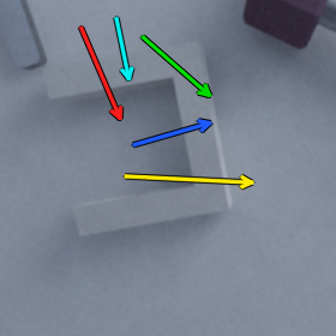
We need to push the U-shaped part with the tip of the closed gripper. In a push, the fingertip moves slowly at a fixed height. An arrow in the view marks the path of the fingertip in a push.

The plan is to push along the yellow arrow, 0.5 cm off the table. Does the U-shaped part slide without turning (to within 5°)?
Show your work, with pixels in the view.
The push goes from (125, 176) to (251, 182).
In the view, it goes mostly right.
The center of mass is at (158, 137).
The push's line passes below the center of mass.
Pushing right, below the center of mass, turns it counterclockwise.
Answer: No
